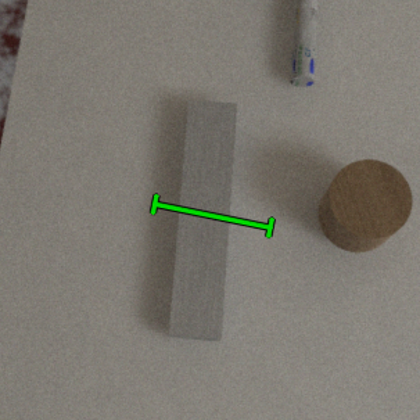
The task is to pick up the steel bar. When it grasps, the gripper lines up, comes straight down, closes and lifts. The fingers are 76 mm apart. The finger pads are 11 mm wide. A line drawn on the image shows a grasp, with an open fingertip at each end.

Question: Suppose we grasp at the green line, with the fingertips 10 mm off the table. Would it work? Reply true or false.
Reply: true
